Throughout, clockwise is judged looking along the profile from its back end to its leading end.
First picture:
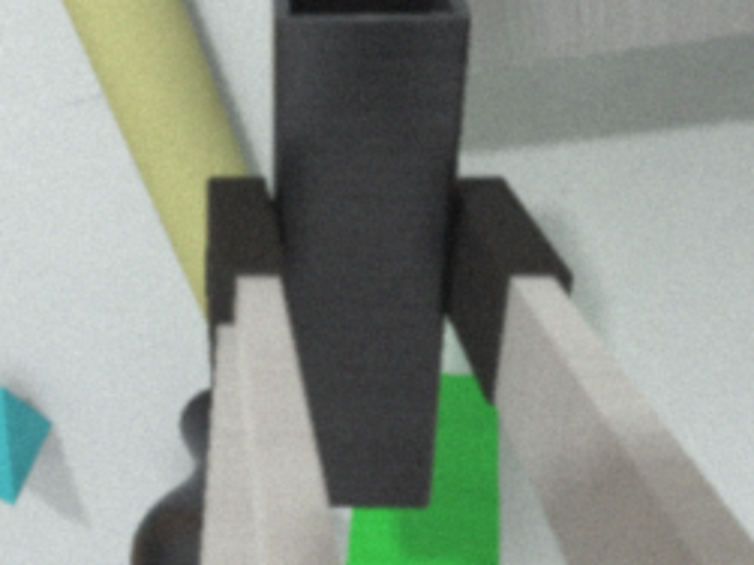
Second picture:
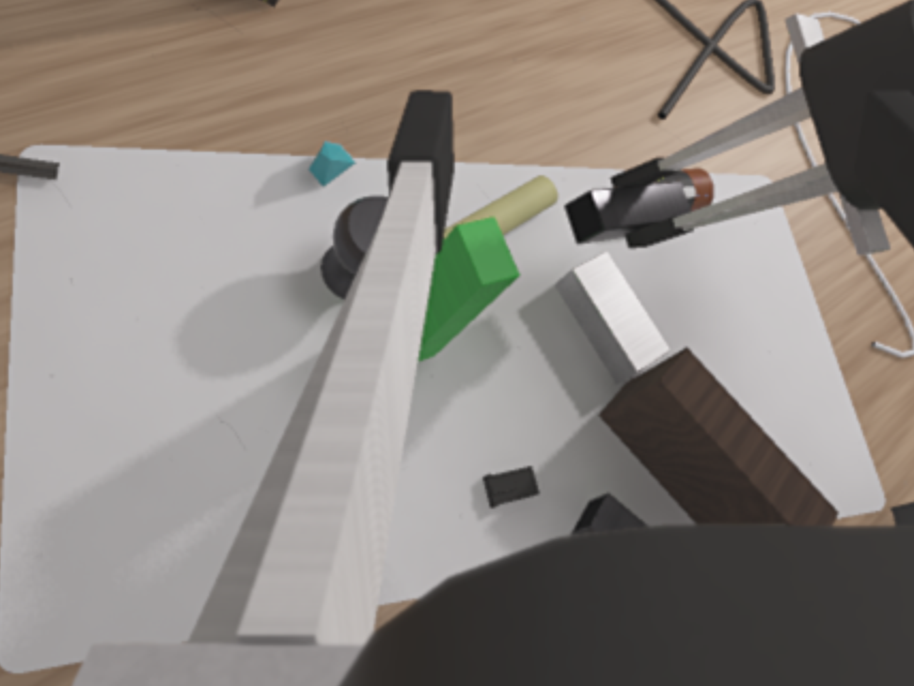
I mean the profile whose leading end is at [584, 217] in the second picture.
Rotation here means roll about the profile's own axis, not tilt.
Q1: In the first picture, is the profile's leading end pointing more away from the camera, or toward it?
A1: away
